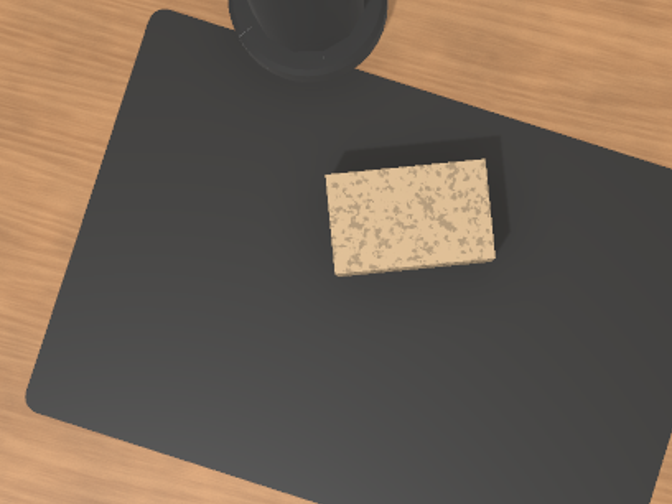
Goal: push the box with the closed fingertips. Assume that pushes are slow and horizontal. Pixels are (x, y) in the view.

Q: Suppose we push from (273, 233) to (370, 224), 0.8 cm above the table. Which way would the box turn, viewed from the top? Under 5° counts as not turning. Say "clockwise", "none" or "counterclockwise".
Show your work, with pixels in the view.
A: In the view, it goes mostly right.
The center of mass is at (410, 219).
The push's line passes through the center of mass.
Pushing right, through the center of mass, slides it with almost no turn.
Answer: none
